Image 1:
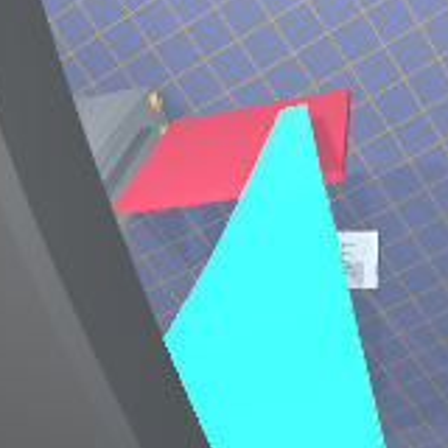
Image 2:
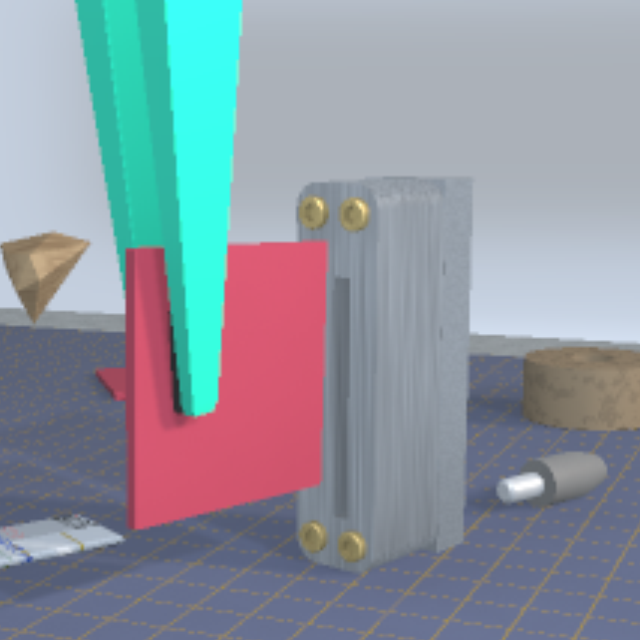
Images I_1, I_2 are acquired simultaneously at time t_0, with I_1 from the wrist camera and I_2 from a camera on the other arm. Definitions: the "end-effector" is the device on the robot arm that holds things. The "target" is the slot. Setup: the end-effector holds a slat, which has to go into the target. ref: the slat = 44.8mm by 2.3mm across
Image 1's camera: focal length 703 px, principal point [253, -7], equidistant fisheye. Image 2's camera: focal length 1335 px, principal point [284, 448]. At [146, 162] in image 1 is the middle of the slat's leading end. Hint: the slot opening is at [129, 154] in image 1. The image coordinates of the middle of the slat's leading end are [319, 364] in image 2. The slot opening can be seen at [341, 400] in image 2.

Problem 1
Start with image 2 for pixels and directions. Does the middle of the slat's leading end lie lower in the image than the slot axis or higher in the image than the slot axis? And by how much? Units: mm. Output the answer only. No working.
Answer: Higher, 7.3 mm
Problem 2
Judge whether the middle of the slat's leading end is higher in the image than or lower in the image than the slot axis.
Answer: Higher
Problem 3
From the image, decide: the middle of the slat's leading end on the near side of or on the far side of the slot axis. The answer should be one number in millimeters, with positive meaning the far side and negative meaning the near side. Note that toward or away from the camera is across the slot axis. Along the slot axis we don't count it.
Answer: -2.5
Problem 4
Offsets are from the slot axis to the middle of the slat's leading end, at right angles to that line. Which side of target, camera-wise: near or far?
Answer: Near.
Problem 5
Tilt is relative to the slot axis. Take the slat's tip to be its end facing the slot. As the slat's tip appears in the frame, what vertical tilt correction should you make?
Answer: Tip tilted up
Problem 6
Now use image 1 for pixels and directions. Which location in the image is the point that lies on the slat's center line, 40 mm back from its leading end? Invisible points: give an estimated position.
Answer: [317, 133]
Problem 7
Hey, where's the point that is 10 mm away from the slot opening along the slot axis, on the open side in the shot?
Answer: [168, 148]
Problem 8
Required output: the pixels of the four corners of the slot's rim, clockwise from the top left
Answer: [151, 113], [155, 126], [102, 206], [97, 191]
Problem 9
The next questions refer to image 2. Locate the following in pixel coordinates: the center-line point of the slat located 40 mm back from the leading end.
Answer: [160, 387]
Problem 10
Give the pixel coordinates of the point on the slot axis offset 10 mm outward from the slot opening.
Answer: [307, 408]
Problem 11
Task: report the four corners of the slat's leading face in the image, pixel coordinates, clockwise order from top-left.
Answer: [318, 240], [328, 241], [321, 484], [311, 482]
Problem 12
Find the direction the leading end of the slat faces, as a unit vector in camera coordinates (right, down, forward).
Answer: [0.66, -0.14, 0.74]
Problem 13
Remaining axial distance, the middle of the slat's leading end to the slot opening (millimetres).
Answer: 6.7 mm
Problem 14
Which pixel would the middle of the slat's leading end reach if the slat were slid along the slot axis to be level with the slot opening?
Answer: [343, 359]
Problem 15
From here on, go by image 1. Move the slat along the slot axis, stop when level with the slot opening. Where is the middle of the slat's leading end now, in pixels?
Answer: [120, 167]
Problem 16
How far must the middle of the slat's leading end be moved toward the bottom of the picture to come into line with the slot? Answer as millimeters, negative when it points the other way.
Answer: -2.5
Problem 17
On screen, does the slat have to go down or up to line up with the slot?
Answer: Up
